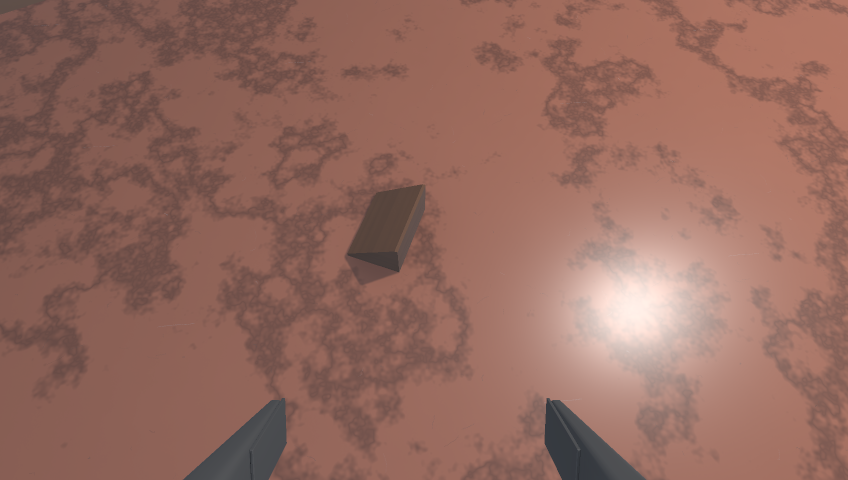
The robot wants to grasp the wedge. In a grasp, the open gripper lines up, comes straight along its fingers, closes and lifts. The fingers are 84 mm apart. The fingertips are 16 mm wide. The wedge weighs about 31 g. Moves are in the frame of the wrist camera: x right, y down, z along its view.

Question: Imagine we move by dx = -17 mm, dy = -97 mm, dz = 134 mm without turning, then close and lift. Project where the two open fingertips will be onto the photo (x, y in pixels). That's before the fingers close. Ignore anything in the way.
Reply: [326, 179] and [458, 180]

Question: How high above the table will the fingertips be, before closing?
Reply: 40 mm

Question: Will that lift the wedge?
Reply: No.
